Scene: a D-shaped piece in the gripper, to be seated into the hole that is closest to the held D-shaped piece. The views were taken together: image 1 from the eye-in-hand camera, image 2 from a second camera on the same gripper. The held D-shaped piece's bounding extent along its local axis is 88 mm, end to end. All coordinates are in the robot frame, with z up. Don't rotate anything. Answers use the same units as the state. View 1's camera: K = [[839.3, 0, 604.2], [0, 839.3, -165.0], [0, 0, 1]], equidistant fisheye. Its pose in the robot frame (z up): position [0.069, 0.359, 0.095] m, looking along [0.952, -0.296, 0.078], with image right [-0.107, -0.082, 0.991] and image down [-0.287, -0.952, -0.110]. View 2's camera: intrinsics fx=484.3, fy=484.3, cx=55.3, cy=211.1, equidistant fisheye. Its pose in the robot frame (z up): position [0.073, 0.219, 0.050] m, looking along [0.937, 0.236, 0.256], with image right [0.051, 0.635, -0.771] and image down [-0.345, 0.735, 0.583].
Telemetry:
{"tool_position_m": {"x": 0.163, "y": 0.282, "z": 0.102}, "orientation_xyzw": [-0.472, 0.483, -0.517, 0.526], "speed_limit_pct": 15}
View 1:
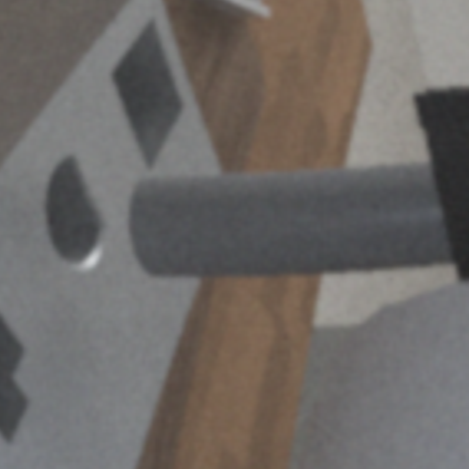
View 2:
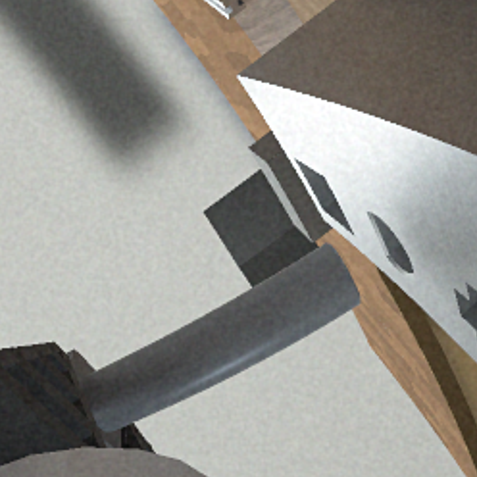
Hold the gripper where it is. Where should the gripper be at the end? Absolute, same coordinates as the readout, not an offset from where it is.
{"x": 0.163, "y": 0.282, "z": 0.102}
